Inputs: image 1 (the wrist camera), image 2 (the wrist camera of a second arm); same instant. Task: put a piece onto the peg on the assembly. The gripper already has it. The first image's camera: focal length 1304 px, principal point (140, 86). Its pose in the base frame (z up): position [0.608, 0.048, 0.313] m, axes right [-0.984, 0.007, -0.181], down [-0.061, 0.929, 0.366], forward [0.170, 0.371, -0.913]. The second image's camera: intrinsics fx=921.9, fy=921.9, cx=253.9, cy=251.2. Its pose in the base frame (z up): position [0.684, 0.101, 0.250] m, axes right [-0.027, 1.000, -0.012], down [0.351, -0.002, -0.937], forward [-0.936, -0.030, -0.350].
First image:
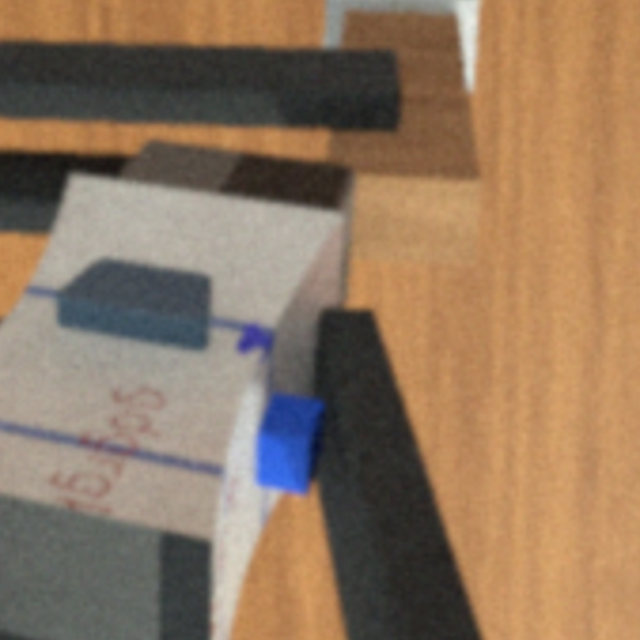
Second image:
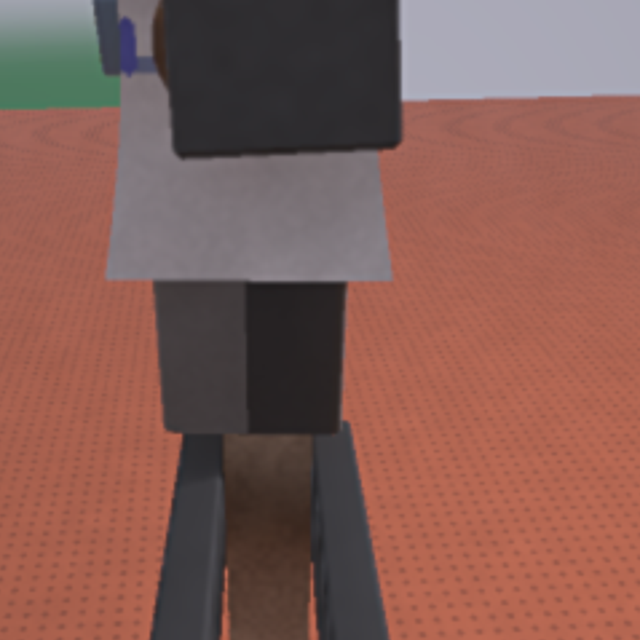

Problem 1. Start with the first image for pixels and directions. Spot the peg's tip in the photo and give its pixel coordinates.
(399, 220)
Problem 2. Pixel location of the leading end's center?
(245, 220)
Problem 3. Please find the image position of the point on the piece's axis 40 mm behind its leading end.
(77, 534)
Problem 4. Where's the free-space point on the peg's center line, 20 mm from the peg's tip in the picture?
(400, 348)
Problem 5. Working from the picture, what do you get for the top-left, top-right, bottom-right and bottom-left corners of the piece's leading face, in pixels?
(144, 136), (357, 164), (347, 305), (144, 271)
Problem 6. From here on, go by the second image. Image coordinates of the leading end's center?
(255, 365)
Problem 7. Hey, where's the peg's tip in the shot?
(266, 336)
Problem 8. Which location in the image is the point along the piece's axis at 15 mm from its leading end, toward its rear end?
(253, 197)
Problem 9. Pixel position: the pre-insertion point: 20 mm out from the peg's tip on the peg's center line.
(264, 130)
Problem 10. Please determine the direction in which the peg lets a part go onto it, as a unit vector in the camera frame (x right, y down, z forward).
[0.01, 0.94, 0.35]
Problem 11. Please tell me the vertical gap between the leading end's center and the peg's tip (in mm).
4 mm
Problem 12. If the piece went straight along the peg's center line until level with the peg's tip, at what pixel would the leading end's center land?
(255, 403)
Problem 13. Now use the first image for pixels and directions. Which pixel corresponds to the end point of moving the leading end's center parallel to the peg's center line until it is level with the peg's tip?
(250, 201)
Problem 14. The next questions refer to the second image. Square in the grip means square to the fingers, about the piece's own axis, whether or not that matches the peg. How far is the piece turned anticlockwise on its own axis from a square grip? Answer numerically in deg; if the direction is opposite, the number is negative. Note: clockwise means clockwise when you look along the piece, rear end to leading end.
0
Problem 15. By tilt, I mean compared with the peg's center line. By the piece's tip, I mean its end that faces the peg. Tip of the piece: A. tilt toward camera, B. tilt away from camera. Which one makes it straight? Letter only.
A
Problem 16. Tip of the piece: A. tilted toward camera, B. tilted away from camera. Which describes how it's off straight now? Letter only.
B
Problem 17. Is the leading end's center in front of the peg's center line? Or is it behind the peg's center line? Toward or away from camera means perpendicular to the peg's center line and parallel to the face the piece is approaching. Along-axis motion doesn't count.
In front
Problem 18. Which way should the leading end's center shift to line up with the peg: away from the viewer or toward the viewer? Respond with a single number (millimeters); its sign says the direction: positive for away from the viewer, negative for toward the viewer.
13
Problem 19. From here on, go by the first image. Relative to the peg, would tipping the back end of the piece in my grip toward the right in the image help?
Yes
